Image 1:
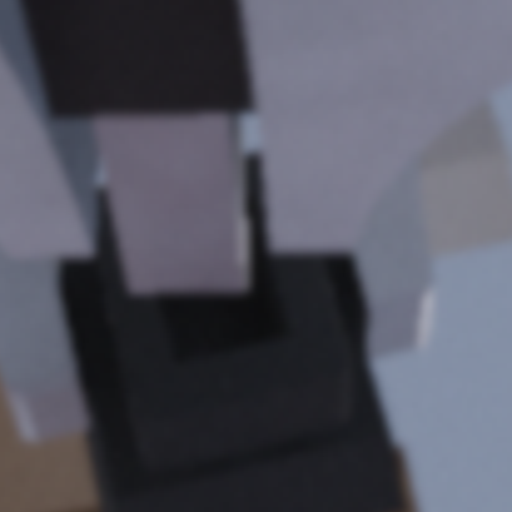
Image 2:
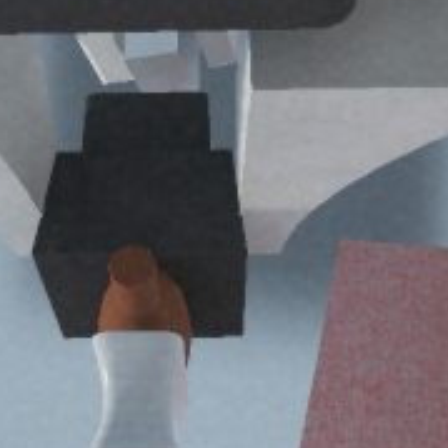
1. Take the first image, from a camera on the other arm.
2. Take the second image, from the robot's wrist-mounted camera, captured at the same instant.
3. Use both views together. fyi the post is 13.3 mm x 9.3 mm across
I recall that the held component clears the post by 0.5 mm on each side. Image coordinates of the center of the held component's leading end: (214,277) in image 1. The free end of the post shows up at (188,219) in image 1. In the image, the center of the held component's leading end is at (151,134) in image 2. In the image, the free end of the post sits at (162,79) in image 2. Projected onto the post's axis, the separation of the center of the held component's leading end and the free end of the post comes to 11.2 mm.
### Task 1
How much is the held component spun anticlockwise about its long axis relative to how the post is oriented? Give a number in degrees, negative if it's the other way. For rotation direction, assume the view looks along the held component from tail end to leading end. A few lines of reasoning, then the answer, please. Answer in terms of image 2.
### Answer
Across its leading end, its midline runs from (93,134) to (209,133)
Matched to the post, that would run from (96,142) to (208,125)
So it's rolled about 14° clockwise
=> -14
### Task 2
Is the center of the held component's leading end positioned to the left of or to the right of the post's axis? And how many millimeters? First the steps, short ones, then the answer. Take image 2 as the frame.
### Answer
Leading end at (151,134), post at (162,79)
Gap along the axis ≈ 11.2 mm
Pushed straight on, it lands at (153,80)
Its miss has a component of 8.4 px to the left
Scale that way ≈ 5.82 px/mm
Offset = 8.4 / 5.82 = 1.4 mm
=> Left, 1.4 mm
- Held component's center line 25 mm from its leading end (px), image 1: (225,388)
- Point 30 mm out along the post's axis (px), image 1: (210,366)
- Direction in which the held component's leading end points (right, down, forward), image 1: [-0.01, -0.51, -0.86]
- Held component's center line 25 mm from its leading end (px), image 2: (147,269)
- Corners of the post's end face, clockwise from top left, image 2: (123,60), (177,51), (198,97), (148,105)
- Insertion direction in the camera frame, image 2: [0.01, -0.86, 0.50]
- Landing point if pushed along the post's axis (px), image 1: (206,217)
